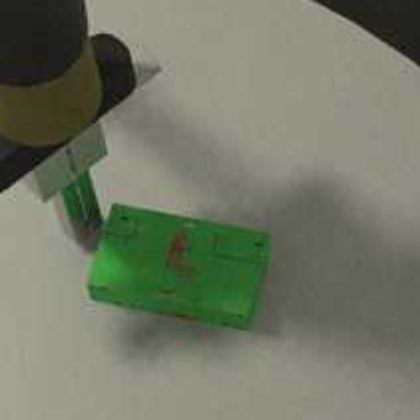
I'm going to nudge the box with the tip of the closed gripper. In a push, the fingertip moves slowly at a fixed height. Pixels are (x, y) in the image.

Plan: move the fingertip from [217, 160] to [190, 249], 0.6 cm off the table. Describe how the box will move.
It slides along with almost no turn.

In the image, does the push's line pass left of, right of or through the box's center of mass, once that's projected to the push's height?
Through it

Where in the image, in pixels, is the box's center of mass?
[180, 266]
